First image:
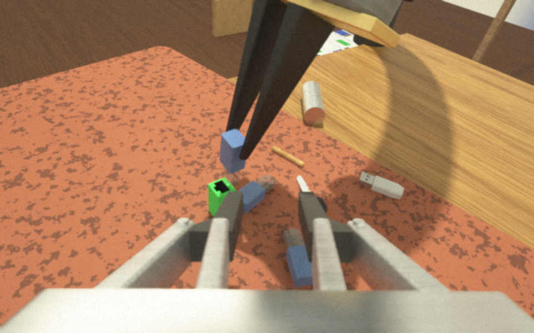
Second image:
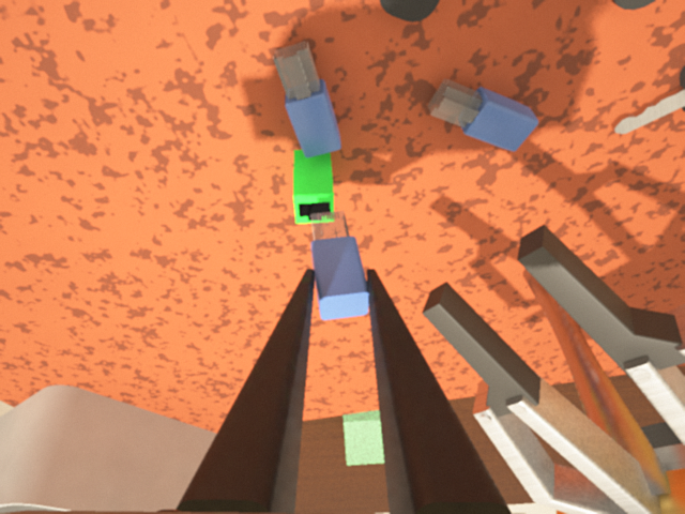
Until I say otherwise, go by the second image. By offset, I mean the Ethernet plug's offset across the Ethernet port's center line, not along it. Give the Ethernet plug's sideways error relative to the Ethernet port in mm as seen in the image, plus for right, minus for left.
+4.6 mm
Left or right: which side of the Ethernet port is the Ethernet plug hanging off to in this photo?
right
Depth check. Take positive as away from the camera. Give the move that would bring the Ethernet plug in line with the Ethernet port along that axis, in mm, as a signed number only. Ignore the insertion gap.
+4.0
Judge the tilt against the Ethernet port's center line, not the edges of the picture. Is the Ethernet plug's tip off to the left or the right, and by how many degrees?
The left, 4.9°
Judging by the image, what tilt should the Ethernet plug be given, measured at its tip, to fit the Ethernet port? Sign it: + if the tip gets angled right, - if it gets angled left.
4.9°
